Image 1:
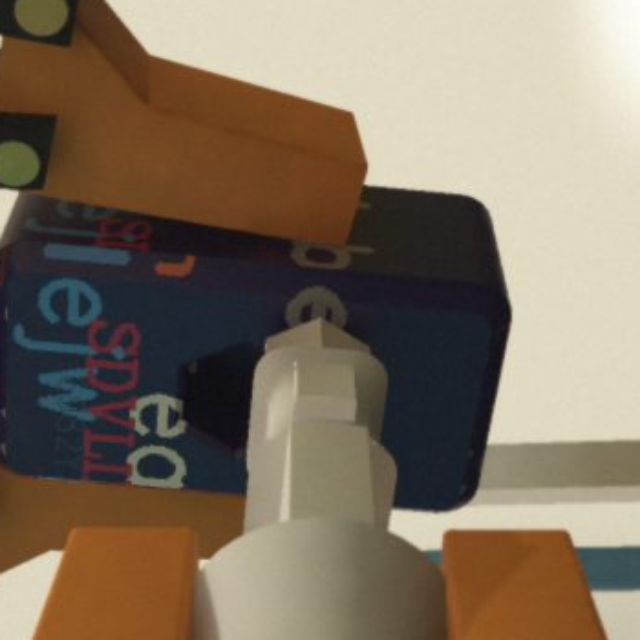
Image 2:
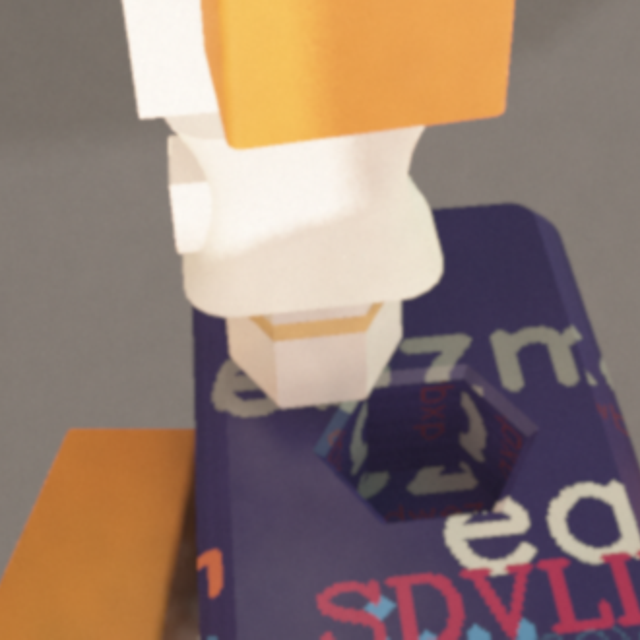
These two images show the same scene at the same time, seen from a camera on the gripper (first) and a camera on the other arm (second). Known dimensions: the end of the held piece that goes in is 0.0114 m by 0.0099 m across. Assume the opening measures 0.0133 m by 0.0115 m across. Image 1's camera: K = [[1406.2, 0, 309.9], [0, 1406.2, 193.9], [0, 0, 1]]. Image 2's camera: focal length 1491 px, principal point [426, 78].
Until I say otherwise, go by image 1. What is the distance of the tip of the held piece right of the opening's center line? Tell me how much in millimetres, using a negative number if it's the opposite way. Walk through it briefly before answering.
Tip at [315, 365], opening at [240, 401]
Gap along the axis ≈ 2.0 mm
Pushed straight in, it lands at [315, 353]
Its miss has a component of 72.2 px right
Scale that way ≈ 10.14 px/mm
Offset = 72.2 / 10.14 = 7.1 mm
Answer: 7.1
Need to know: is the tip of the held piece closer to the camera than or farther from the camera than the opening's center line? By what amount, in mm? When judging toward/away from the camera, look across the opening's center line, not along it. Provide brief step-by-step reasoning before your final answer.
Image 1: tip at [315, 365], opening at [240, 401]
Image 2: tip at [316, 353], opening at [427, 439]
Let g be the gap along the axis, d the offset away from image 1's camera, and s the offset to the right in image 1
s ≈ 7.1 mm
In image 1 it looks -4.1 mm out along the axis: 0.59 g + 0.81 d - 0.03 s = -4.1
In image 2 it looks -7.5 mm across the axis (right is positive): 0.98 d - 0.21 s = -7.5
Solving: g = 1.8 mm, d = -6.1 mm
Answer: closer, 6.1 mm
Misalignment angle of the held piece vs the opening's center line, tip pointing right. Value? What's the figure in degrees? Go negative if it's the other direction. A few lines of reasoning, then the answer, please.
Tip at [315, 365]
30 mm back along its center line: [318, 583]
If it were straight, that would be at [313, 586]
The difference has a component of 5.5 px right
At about 12.91 px/mm, that's 5.5 / 12.91 = 0.4 mm
Its tail end leans asin(0.4 / 30) = 1° that way, so its tip points left
Answer: -1
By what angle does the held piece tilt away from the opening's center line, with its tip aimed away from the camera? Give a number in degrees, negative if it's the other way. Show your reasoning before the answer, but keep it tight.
If it were straight, the held piece would be seen about 35° from end-on
It's seen about 34° from end-on
Its tail end leans 35 - 34 = 1° closer to the camera, so its tip points farther from the camera
Answer: 1
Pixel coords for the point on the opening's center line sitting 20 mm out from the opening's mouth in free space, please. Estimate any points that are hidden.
[228, 538]
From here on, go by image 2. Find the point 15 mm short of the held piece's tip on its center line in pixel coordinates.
[306, 173]
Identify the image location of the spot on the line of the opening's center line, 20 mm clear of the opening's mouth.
[432, 195]
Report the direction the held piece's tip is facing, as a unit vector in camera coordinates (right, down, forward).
[0.00, 0.84, 0.54]
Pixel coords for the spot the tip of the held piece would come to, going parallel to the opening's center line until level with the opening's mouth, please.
[317, 374]
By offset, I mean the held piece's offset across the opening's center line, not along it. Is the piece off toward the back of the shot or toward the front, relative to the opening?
Toward the back
